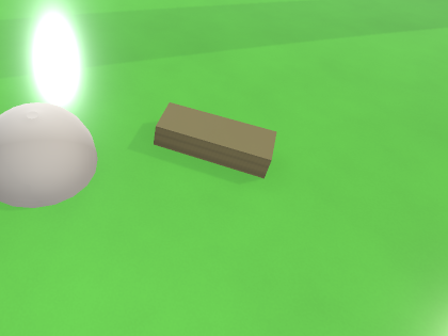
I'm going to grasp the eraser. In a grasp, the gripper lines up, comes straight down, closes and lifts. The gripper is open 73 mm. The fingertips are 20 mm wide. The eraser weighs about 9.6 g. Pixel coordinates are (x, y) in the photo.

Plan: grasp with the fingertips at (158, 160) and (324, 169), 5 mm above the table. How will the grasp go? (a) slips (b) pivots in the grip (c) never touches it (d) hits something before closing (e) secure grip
a
